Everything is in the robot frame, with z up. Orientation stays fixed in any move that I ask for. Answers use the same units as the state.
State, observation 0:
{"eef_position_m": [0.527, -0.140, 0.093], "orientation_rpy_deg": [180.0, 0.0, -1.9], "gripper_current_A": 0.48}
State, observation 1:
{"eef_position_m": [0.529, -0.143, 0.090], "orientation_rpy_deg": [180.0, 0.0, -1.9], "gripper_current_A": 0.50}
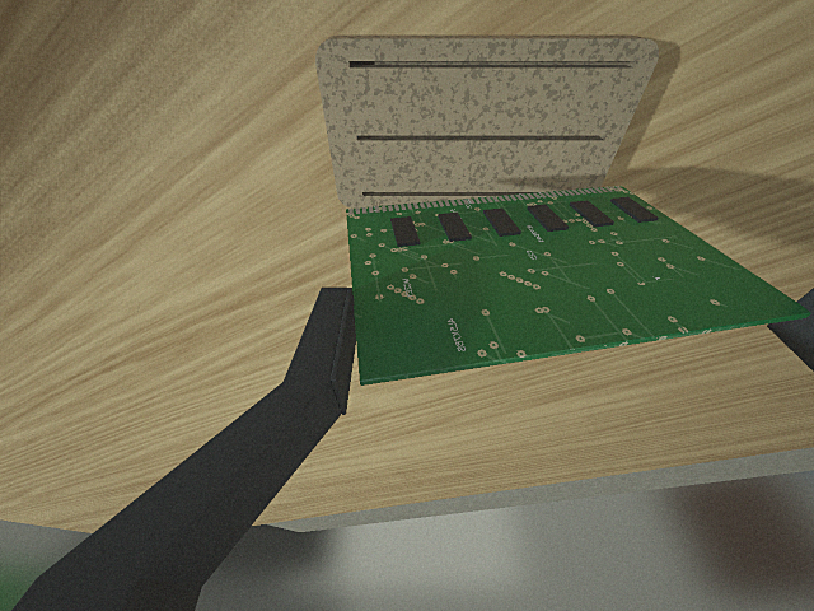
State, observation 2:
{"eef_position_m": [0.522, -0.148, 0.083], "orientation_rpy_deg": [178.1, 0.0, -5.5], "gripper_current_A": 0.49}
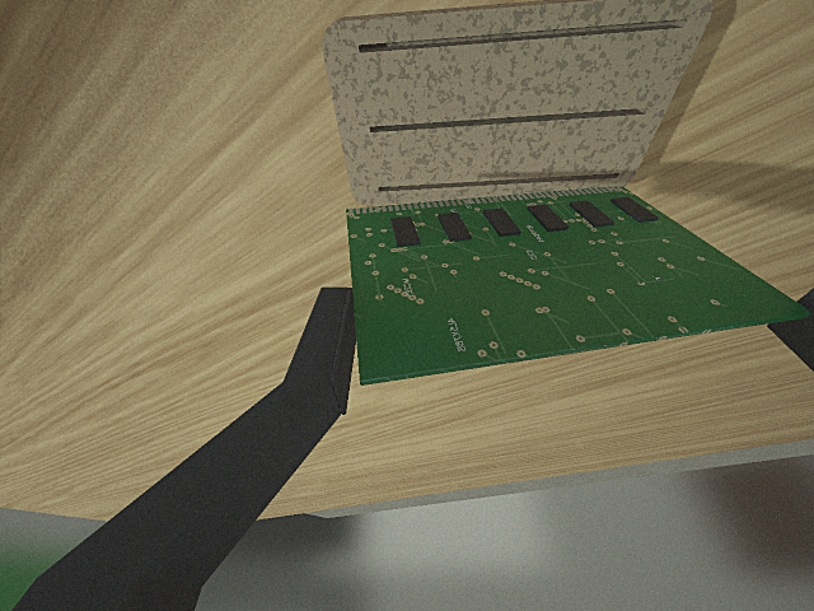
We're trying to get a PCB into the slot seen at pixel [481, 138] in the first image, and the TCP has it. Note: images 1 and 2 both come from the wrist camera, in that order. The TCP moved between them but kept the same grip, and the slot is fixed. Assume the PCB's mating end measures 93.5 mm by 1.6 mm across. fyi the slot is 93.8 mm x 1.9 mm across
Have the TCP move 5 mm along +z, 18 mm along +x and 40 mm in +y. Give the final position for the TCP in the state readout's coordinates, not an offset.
[0.540, -0.108, 0.088]

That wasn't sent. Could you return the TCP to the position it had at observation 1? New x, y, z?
[0.529, -0.143, 0.090]
